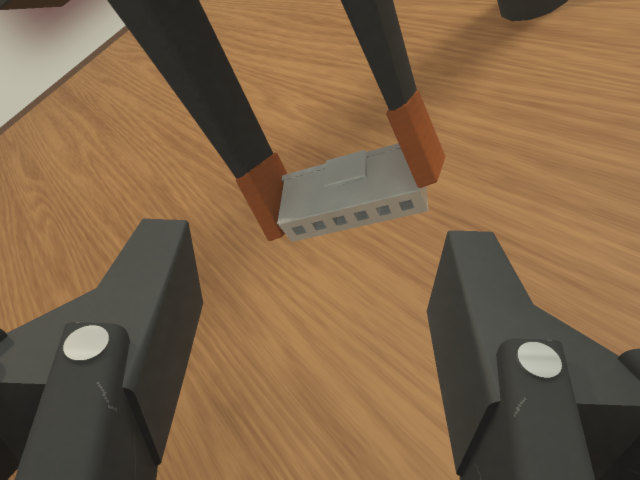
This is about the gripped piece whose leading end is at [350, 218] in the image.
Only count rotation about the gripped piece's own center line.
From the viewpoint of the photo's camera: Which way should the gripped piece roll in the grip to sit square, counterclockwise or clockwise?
counterclockwise

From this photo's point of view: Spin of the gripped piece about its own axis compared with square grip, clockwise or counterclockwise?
clockwise

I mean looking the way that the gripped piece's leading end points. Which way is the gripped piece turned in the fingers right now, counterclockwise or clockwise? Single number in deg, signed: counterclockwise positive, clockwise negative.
8

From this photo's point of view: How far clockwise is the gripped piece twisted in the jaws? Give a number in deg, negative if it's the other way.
8
